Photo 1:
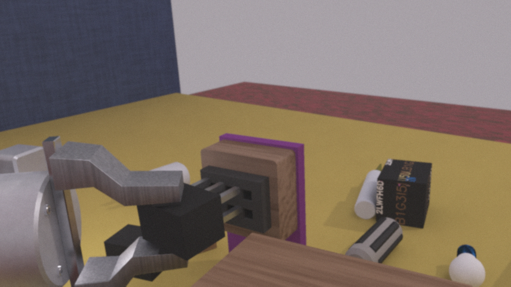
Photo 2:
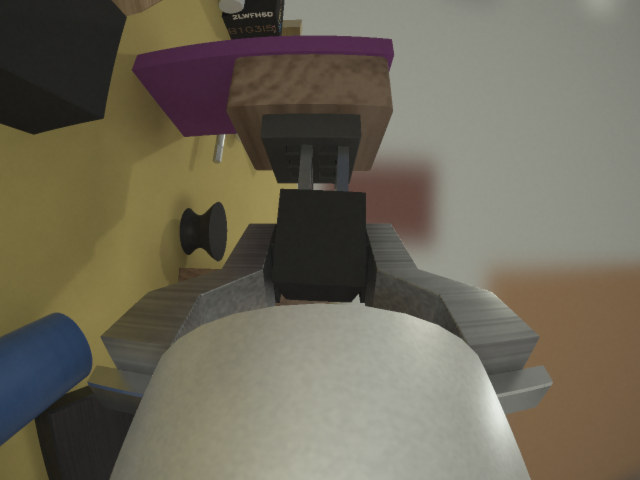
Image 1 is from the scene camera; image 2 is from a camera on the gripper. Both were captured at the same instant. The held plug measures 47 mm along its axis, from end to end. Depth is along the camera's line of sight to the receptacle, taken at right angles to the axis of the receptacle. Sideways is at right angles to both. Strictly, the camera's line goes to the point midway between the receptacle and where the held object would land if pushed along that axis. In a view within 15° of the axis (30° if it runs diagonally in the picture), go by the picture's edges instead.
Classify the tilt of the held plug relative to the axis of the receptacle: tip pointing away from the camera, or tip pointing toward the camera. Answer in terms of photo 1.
toward
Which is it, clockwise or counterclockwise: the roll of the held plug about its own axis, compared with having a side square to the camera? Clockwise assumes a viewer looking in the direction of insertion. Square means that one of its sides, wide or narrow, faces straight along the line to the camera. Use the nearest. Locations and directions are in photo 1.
clockwise
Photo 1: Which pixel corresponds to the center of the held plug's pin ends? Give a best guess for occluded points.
[223, 194]
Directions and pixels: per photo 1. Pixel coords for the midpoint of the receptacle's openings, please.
[230, 201]
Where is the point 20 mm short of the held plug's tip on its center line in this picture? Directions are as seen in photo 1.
[198, 207]
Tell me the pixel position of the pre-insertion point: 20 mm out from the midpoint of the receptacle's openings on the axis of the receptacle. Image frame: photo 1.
[209, 214]
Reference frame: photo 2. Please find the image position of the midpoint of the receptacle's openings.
[312, 164]
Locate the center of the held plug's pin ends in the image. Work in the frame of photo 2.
[324, 166]
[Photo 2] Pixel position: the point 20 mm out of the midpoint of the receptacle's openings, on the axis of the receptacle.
[311, 215]
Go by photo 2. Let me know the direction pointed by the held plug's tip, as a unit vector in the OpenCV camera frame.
[0.05, -0.95, 0.30]
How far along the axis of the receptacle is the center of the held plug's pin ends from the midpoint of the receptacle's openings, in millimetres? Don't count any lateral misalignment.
2.3 mm
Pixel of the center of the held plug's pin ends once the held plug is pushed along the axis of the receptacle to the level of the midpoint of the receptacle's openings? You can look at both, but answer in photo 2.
[324, 160]
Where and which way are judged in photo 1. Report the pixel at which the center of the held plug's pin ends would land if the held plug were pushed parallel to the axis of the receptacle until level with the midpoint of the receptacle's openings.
[225, 192]
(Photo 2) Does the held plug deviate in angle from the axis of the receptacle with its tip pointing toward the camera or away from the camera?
away
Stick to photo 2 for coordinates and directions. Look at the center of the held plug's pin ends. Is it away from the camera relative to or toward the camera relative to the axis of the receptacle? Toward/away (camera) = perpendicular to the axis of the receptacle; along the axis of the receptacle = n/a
toward
